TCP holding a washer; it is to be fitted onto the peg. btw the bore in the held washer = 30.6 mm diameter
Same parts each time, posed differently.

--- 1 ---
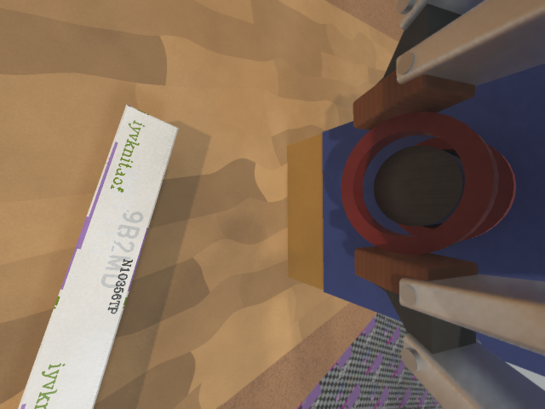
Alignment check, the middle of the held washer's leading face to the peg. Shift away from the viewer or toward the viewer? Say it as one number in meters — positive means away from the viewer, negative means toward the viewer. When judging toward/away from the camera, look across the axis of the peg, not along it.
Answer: 0.0000

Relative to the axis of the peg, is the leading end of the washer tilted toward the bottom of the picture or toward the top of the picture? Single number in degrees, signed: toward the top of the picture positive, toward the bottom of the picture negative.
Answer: 0

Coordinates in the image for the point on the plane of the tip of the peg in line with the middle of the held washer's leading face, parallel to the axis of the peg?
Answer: (411, 186)

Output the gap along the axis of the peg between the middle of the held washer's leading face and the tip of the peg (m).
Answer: 0.0032

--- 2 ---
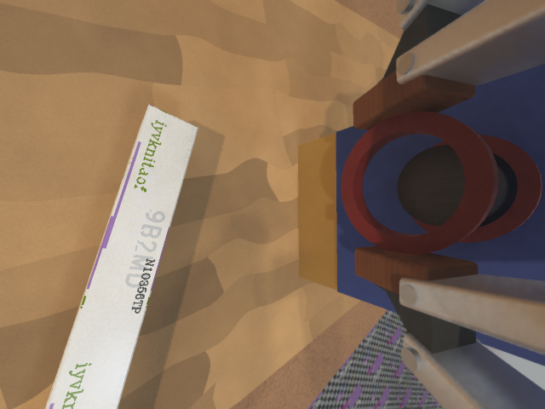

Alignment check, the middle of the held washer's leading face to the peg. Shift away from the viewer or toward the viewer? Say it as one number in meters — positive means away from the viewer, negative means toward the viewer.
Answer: -0.0051

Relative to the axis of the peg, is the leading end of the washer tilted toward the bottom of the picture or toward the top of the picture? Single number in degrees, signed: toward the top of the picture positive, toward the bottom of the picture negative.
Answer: 3

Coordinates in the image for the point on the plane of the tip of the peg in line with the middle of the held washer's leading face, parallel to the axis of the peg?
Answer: (420, 186)

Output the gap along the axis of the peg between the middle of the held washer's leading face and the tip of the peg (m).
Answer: 0.0100

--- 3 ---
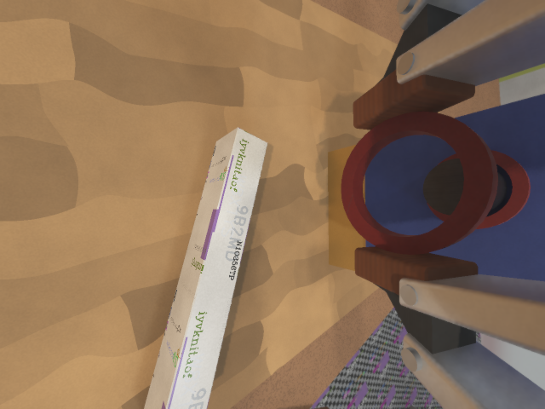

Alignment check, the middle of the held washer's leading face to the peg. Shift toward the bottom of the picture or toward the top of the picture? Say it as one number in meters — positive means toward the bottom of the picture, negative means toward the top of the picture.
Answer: -0.0021

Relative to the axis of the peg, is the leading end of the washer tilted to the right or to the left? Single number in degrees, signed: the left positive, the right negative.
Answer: 0

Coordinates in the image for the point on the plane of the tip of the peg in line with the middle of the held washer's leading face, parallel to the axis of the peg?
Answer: (457, 191)

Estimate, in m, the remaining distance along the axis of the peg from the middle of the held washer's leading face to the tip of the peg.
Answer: Can't tell exactly when looking along the axis: probably 0.0480 to 0.0610 m. A side view would settle it.

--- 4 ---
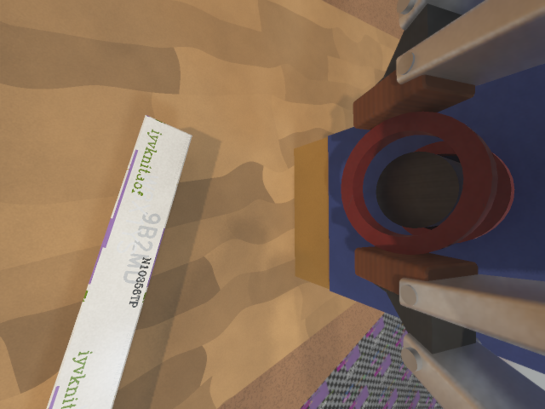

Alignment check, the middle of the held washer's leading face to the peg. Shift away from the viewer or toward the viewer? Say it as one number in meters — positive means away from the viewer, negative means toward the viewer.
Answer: 0.0017

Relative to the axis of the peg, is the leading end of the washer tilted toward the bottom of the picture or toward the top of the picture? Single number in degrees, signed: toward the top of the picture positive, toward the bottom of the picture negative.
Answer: 0

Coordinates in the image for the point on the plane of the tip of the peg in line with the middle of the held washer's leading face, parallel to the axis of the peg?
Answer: (417, 186)

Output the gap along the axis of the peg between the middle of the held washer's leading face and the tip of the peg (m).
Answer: 0.0077

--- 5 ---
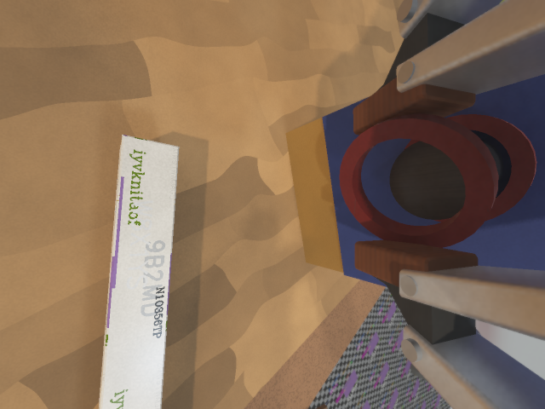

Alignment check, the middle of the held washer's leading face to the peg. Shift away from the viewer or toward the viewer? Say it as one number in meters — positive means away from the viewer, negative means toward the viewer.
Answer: -0.0039

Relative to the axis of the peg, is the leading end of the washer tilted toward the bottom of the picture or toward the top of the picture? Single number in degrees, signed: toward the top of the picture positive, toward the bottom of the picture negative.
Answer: 14

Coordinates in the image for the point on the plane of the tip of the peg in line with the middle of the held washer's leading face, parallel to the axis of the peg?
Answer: (415, 180)

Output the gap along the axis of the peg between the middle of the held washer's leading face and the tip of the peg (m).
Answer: 0.0067

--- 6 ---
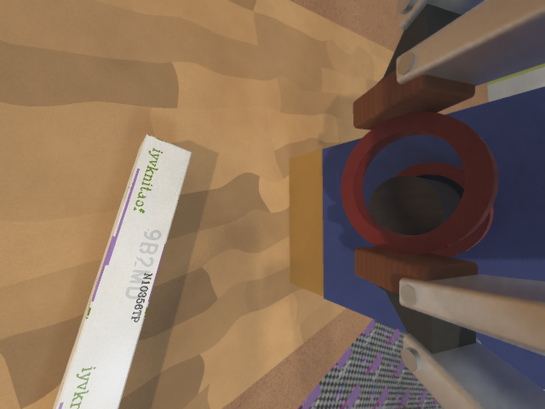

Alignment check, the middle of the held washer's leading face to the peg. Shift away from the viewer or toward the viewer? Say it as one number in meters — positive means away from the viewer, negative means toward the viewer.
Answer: 0.0058

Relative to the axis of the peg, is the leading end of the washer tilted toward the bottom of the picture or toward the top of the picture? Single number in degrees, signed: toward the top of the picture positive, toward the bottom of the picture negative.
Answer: 0

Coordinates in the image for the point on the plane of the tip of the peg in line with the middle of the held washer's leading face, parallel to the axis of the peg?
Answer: (420, 187)

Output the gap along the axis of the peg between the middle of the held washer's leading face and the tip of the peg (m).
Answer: 0.0106

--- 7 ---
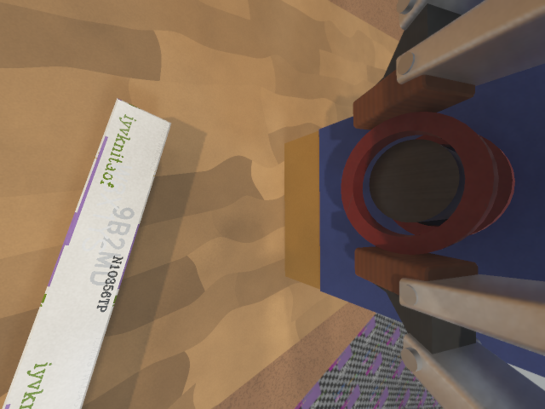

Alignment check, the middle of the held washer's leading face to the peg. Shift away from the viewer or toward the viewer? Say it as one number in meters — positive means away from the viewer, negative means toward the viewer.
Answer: 0.0003

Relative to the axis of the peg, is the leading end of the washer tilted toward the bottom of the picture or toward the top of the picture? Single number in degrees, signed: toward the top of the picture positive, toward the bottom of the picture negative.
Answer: 0

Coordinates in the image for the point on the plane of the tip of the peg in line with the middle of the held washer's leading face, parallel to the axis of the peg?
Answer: (407, 185)

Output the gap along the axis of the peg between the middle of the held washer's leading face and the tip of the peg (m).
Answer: 0.0002

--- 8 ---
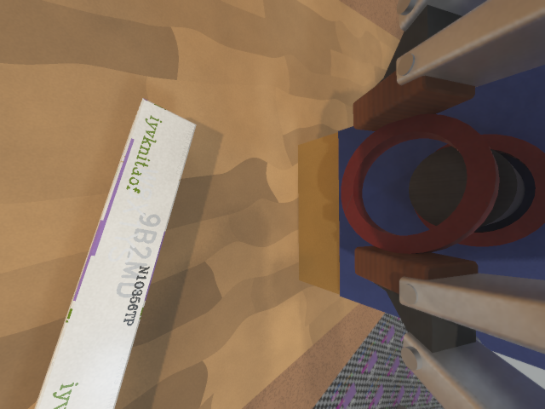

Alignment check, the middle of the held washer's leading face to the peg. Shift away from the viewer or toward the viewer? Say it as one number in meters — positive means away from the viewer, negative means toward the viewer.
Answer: -0.0097

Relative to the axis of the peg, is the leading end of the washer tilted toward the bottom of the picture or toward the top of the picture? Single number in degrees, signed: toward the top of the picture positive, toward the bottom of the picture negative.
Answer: -8

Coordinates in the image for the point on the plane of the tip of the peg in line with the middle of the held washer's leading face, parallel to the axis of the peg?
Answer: (418, 188)

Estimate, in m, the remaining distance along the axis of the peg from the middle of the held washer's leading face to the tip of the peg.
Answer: Can't tell exactly when looking along the axis: probably 0.0070 to 0.0180 m. A side view would settle it.
